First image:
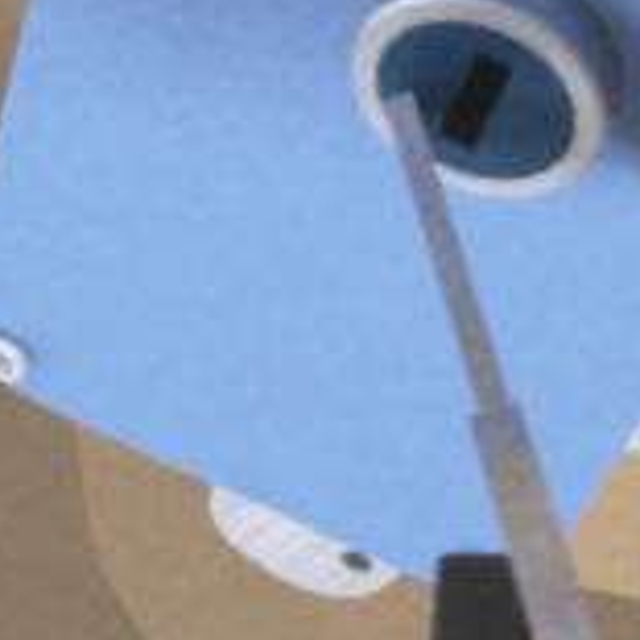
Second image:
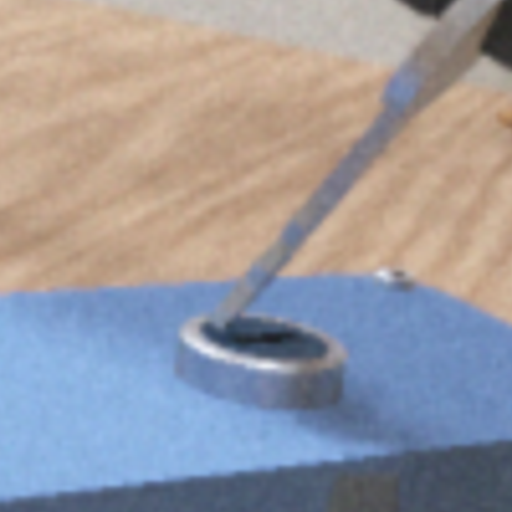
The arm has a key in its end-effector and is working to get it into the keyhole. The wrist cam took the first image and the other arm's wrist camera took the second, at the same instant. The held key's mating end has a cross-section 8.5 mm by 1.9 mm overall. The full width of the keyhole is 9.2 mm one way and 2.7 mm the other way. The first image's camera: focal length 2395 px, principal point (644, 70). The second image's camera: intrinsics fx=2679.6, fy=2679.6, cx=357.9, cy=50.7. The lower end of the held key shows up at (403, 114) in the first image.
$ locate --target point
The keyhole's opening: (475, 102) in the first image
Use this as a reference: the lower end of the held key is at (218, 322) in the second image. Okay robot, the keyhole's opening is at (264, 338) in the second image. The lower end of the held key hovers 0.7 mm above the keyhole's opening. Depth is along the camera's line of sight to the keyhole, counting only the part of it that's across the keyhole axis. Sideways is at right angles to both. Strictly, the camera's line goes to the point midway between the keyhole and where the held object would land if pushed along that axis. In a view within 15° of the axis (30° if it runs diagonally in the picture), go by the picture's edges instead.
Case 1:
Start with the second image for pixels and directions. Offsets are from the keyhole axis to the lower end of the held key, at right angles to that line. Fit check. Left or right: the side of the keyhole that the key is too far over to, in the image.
Left

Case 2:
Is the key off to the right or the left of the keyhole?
It's off to the left.

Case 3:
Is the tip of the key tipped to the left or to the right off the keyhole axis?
left

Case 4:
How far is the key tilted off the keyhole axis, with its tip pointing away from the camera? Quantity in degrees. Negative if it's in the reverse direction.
14

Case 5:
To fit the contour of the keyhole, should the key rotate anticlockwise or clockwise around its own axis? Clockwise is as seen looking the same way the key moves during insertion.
clockwise

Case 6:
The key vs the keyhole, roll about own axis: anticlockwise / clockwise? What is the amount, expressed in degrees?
anticlockwise, 32°

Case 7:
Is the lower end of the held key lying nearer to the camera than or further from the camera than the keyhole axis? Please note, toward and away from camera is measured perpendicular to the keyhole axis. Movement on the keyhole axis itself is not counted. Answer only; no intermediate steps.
further

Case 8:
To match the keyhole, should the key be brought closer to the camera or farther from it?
Closer

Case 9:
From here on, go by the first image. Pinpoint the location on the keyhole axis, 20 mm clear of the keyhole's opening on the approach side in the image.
(375, 313)

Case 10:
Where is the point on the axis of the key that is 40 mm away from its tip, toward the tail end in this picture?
(542, 554)

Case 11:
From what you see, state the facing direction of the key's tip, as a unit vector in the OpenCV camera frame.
[-0.27, -0.60, 0.75]

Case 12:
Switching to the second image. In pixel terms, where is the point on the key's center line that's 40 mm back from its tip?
(441, 62)

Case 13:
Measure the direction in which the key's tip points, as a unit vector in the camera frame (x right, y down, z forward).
[-0.60, 0.72, 0.35]

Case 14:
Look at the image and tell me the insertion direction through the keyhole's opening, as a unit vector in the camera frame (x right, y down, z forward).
[-0.16, 0.97, 0.18]

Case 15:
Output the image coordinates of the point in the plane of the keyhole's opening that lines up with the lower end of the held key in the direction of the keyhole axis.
(217, 328)

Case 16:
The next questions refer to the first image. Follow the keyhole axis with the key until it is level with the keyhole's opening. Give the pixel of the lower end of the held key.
(406, 108)
